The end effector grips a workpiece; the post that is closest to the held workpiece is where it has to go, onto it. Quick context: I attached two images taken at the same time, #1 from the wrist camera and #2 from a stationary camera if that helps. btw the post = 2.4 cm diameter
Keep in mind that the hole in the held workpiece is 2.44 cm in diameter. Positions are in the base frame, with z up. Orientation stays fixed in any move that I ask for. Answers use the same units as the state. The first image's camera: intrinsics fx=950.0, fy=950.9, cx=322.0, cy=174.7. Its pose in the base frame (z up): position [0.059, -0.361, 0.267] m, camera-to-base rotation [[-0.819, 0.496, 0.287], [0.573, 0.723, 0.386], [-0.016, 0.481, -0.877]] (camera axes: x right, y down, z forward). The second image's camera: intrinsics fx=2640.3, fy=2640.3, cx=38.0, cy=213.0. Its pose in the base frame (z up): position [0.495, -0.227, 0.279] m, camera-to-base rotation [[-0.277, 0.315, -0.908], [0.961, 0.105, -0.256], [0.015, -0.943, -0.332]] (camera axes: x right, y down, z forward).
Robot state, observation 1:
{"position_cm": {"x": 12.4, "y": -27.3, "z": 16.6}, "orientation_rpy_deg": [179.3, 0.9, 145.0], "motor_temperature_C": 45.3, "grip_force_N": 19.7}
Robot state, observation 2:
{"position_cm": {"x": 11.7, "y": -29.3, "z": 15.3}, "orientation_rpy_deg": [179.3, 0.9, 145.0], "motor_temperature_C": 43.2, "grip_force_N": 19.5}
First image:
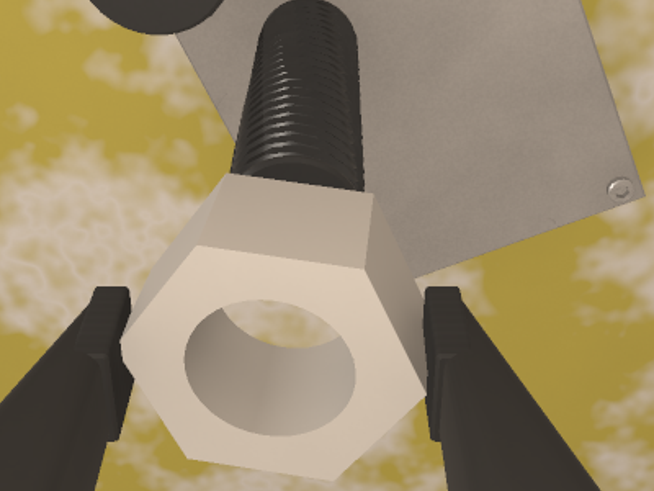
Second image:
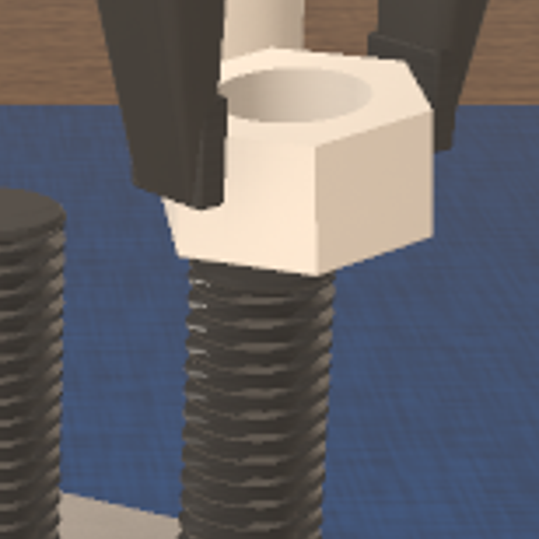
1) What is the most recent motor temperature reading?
43.2 C
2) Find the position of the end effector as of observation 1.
{"x": 12.4, "y": -27.3, "z": 16.6}
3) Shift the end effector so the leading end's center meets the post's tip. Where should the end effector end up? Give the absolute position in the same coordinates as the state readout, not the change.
{"x": 11.3, "y": -29.9, "z": 14.5}
